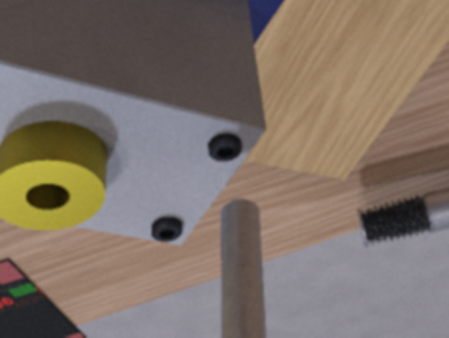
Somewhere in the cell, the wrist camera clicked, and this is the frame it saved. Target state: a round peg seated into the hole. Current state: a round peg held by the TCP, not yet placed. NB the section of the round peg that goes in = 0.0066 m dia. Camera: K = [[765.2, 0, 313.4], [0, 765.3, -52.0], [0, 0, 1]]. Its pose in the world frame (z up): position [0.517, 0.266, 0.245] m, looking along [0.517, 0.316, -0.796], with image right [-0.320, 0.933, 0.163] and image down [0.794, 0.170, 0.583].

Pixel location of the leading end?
[239, 206]

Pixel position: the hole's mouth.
[47, 196]

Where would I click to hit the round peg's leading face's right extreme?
[253, 206]

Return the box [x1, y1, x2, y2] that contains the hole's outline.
[25, 183, 70, 209]

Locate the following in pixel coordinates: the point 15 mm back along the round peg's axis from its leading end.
[242, 290]

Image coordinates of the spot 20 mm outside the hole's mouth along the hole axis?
[31, 317]

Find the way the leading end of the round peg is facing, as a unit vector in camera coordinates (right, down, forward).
[-0.10, -0.59, 0.80]

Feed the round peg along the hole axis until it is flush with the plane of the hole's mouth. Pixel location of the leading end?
[239, 199]

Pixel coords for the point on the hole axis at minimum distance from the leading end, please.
[46, 204]

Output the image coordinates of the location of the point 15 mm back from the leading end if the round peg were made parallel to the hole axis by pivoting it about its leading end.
[248, 289]

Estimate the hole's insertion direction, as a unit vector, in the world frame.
[0.00, 0.00, -1.00]

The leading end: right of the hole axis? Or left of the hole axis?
Right

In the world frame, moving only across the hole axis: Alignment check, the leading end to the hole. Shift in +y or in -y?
-y

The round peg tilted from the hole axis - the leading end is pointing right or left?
Right

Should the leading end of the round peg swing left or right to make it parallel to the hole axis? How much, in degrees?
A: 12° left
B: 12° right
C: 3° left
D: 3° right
C

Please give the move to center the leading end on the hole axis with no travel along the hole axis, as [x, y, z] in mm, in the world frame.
[2.6, -31.1, 0.0]

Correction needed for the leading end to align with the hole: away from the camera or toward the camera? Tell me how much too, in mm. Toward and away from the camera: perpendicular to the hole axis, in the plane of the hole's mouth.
Toward, 4 mm

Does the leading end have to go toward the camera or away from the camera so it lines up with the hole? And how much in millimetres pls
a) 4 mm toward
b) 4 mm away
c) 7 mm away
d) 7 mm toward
a

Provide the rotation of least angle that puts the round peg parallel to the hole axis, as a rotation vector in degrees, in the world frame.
[-3, -1, 0]
